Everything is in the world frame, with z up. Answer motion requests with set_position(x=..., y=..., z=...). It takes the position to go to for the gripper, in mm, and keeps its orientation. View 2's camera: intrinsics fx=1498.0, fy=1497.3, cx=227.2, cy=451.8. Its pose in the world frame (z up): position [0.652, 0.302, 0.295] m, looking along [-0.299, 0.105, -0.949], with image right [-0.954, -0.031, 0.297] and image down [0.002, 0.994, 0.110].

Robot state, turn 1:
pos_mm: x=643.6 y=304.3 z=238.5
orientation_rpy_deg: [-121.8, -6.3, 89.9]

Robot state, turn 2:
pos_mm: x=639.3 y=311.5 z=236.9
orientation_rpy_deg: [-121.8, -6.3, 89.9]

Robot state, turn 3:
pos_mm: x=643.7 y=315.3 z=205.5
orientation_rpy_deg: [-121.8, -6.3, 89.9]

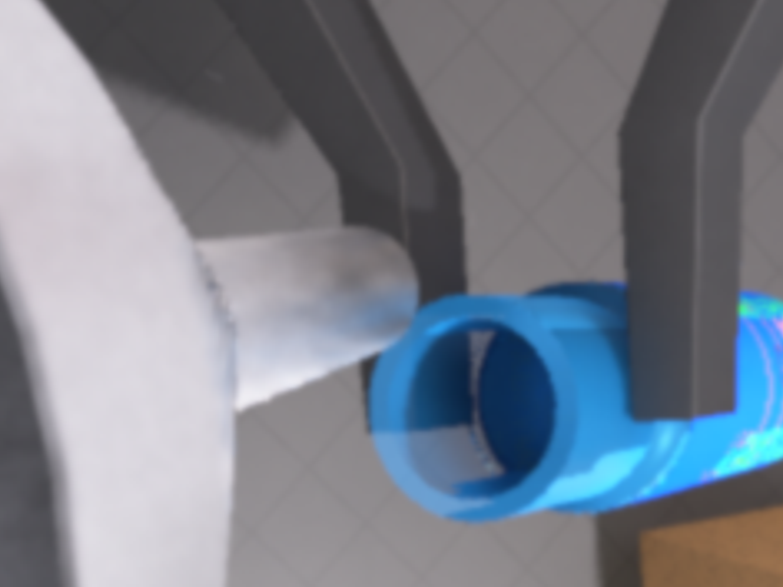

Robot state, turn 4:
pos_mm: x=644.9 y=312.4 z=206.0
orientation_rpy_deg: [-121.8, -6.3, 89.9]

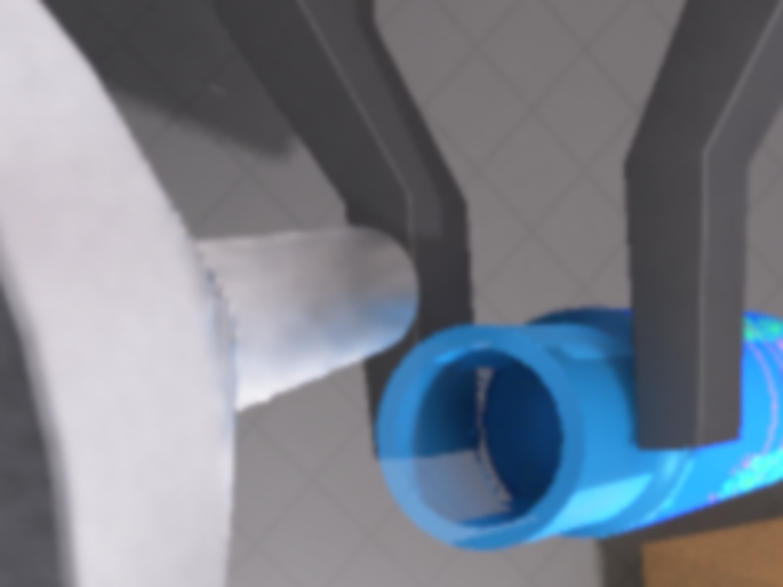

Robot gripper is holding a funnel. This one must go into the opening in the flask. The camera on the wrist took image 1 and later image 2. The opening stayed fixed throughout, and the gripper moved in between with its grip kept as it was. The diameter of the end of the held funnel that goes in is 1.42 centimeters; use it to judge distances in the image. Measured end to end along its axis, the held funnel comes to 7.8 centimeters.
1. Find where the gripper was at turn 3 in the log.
x=643.7 y=315.3 z=205.5
